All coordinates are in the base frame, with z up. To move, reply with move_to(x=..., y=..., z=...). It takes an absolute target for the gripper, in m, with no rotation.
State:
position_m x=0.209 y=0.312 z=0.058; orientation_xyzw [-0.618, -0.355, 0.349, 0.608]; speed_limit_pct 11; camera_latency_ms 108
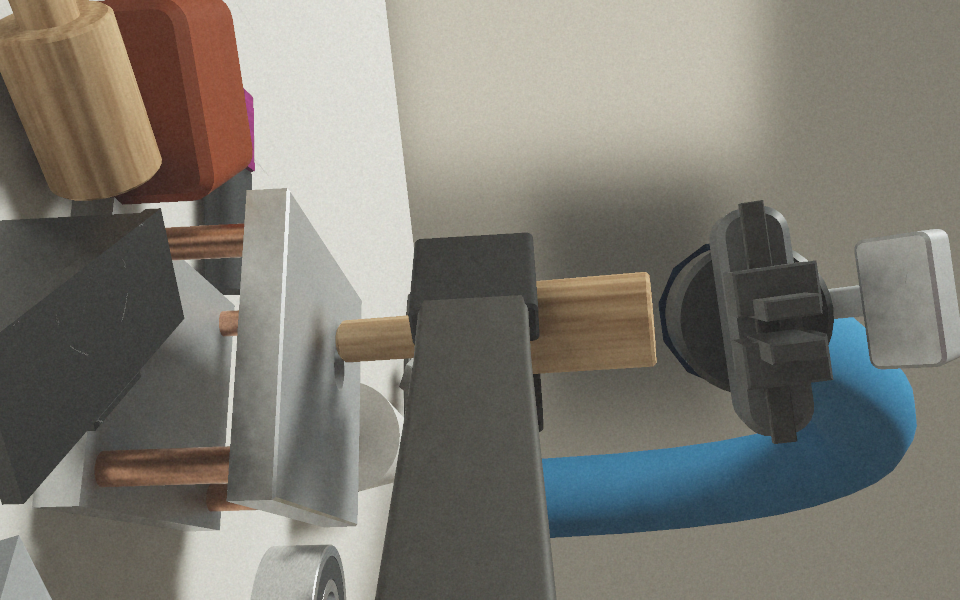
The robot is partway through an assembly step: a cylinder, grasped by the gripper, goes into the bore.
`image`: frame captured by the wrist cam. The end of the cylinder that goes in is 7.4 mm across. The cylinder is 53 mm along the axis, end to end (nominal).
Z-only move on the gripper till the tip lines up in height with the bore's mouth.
move_to(x=0.209, y=0.312, z=0.057)
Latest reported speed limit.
11%
